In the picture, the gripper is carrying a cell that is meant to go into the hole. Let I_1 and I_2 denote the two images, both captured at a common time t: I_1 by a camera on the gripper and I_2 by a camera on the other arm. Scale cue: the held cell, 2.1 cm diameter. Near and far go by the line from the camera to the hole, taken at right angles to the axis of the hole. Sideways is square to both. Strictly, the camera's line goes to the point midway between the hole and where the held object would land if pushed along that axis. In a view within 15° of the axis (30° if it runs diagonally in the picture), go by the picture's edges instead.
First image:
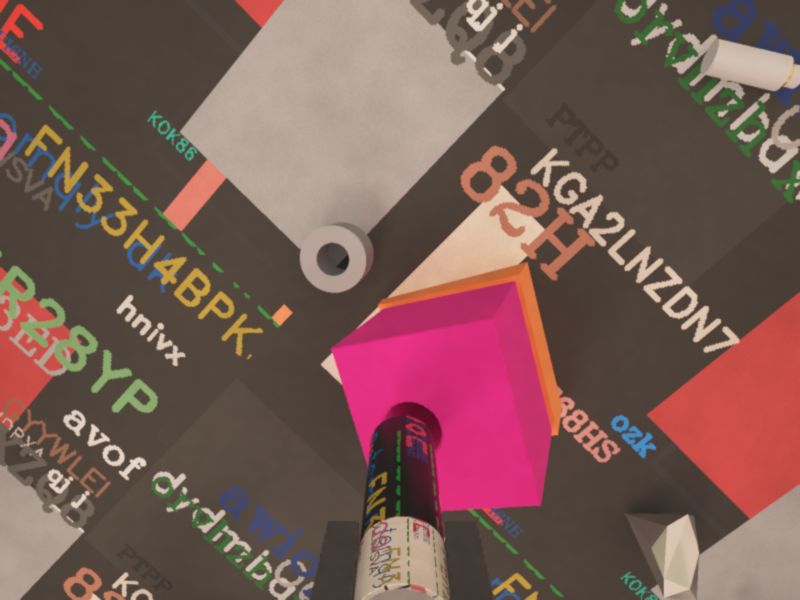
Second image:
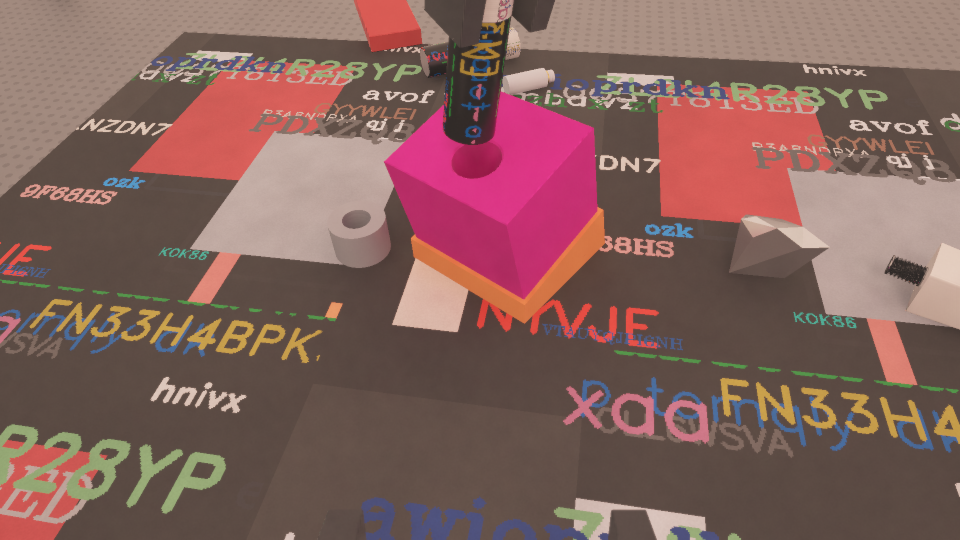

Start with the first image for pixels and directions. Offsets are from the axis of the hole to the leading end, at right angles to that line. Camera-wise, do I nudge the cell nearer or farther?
farther

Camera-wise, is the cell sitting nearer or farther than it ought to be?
nearer

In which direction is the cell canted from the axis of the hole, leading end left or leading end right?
left
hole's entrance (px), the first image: x=411, y=430
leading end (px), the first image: x=402, y=443
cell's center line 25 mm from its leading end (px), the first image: x=402, y=491
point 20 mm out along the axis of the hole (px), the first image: x=392, y=460
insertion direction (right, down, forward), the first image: [0.32, -0.26, 0.91]
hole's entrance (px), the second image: x=476, y=157
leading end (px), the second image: x=468, y=130
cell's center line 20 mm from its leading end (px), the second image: x=473, y=85
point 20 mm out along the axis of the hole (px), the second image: x=466, y=121
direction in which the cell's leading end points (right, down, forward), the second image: [-0.11, 0.69, 0.72]
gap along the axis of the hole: 13.3 mm
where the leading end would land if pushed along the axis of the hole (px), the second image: x=474, y=153
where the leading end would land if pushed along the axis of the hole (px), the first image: x=414, y=425

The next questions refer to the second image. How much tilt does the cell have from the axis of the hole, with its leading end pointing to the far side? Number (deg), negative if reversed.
-6.1

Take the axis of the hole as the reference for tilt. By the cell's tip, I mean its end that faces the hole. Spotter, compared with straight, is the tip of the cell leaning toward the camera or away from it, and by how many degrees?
Toward the camera, 6.1°
